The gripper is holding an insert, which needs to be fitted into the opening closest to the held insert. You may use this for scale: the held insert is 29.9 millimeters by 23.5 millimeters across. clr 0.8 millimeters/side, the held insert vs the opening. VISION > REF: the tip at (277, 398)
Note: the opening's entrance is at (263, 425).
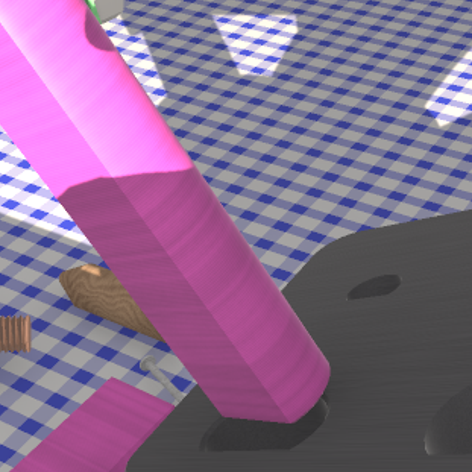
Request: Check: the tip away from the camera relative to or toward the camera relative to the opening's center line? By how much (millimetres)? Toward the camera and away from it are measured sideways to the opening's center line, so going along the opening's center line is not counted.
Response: Away, 6.6 mm
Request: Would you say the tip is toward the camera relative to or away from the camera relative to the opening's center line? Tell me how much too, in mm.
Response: Away, 6.6 mm
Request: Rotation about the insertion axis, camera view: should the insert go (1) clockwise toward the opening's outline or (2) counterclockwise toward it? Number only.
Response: 2
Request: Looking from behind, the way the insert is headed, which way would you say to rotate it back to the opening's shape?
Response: Counterclockwise.
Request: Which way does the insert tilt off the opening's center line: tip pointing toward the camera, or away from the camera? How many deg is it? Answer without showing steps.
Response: Away, 5 degrees
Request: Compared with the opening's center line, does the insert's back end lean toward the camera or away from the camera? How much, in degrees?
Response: Toward, 5 degrees
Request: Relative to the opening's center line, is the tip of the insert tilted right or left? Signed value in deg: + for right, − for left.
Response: 10
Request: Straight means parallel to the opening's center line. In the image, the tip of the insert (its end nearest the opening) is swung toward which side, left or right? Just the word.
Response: right
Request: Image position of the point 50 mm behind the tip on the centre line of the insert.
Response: (165, 243)
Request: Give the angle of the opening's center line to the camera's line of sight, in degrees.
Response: 63 degrees
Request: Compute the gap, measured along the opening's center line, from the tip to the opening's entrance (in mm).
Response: 2.0 mm
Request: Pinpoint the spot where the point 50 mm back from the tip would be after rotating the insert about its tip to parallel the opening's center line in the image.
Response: (197, 216)
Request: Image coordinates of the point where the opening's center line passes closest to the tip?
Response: (260, 418)
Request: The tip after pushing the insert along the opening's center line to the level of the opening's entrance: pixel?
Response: (280, 404)
